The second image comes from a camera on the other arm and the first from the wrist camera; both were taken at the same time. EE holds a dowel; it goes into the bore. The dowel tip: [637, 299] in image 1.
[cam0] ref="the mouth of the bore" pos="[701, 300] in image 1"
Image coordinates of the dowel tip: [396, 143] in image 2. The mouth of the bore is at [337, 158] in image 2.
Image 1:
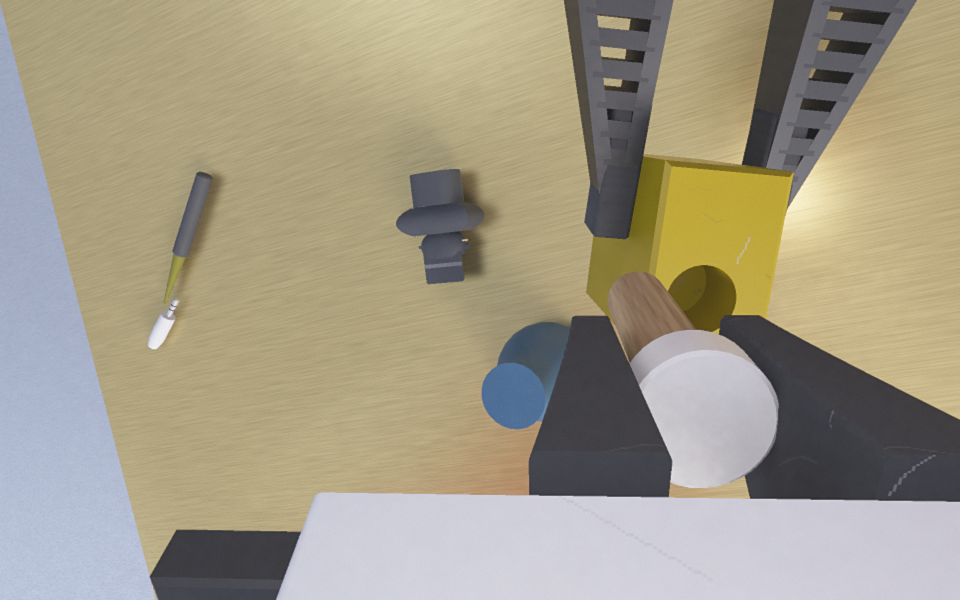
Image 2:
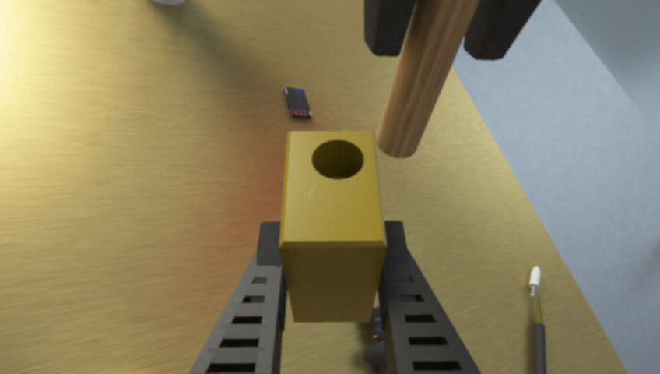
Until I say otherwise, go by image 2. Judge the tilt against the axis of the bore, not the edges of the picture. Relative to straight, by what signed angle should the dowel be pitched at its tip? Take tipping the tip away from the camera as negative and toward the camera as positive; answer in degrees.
-3°
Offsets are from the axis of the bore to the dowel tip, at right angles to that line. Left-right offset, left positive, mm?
-14.4 mm
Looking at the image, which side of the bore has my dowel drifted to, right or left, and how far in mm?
Right, 14.4 mm
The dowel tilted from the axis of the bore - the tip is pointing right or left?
Left
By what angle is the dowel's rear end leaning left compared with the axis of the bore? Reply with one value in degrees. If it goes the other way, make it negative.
-7
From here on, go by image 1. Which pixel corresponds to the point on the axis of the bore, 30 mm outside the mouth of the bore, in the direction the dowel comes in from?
[771, 347]
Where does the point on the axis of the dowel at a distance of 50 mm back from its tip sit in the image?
[697, 410]
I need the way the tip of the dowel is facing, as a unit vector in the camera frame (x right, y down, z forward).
[0.07, -0.25, 0.97]
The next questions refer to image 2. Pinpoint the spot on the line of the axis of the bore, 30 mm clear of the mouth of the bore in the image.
[340, 62]
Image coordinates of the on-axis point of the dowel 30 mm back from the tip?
[435, 33]
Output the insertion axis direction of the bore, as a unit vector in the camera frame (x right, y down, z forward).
[0.00, 0.60, 0.80]
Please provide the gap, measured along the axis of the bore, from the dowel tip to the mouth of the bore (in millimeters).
6.6 mm
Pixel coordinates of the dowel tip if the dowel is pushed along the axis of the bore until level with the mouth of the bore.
[393, 160]
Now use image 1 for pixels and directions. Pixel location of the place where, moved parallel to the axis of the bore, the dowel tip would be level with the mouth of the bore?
[627, 291]
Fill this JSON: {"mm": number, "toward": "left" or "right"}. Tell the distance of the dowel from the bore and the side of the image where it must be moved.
{"mm": 14.3, "toward": "right"}
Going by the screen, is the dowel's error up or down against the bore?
The error is up on the screen.
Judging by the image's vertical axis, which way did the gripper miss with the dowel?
Up
